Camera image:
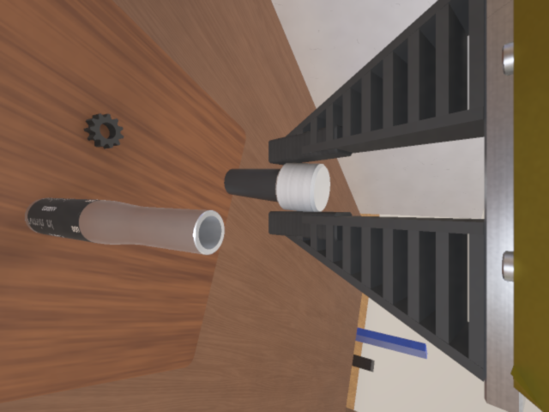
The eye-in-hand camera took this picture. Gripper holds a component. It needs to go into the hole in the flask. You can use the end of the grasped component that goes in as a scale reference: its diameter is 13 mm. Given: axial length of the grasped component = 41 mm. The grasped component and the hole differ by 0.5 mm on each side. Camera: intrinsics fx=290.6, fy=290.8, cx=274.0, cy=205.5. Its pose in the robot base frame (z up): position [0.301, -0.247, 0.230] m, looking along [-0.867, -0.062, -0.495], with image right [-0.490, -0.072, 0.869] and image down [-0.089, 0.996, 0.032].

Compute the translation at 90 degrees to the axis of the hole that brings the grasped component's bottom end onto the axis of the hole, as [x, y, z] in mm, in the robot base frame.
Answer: [6.6, 22.3, 0.0]

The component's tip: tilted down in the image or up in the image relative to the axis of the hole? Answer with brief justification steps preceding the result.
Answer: Tip at (232, 181)
30 mm back along its center line: (294, 186)
If it were straight, that would be at (295, 181)
The difference has a component of 5.8 px down in the image
At about 2.62 px/mm, that's 5.8 / 2.62 = 2.2 mm
Its back end leans asin(2.2 / 30) = 4° that way, so its tip points up in the image
Final answer: Up

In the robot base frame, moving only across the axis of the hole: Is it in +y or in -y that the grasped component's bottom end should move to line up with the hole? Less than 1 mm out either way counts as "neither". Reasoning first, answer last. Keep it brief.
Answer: Move down in the image ≈ 21.9 mm, along [-0.06, 1.00, 0.00]
Move away from the camera ≈ -7.9 mm, along [-1.00, -0.06, 0.00]
y: 21.9 × 1.0 + -7.9 × -0.06 = 22.4 mm
Final answer: +y

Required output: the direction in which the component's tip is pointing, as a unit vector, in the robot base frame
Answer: [0.01, -0.07, -1.00]

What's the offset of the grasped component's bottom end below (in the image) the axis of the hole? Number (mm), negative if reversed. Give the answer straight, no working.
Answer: -21.9

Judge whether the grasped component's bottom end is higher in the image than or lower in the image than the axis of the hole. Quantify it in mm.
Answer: Higher, 21.9 mm

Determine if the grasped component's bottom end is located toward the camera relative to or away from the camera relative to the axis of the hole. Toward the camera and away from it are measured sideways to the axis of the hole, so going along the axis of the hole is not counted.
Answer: Away

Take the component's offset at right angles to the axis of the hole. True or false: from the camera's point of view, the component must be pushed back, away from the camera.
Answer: False

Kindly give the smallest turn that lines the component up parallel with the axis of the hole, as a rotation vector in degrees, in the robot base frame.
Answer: [4, 1, 0]

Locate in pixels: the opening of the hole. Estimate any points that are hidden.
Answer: (210, 232)

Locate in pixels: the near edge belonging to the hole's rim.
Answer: (198, 233)

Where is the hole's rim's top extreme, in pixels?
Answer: (211, 215)

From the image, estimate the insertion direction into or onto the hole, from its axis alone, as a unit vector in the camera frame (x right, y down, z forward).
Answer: [-0.87, -0.03, 0.49]

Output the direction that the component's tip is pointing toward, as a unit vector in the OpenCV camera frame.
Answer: [-0.87, -0.11, 0.49]

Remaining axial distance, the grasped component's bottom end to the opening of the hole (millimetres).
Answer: 4.0 mm
